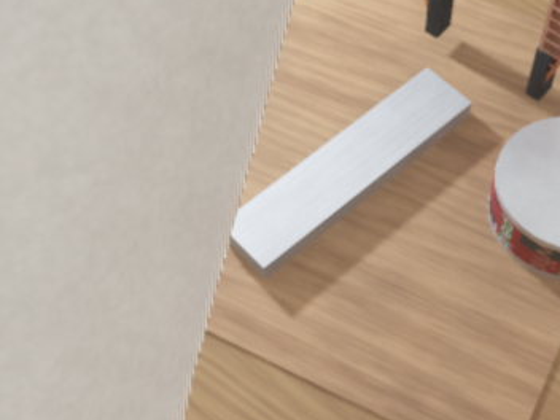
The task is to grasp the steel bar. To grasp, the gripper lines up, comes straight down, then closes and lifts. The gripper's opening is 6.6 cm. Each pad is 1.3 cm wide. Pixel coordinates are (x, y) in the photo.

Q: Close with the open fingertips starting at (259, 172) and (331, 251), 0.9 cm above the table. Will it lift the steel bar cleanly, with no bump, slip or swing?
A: No
